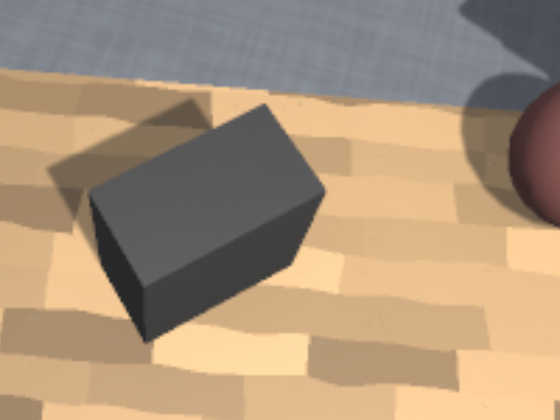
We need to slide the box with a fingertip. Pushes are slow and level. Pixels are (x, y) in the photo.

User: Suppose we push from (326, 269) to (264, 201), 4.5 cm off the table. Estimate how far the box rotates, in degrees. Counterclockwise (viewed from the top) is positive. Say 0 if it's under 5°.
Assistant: 24
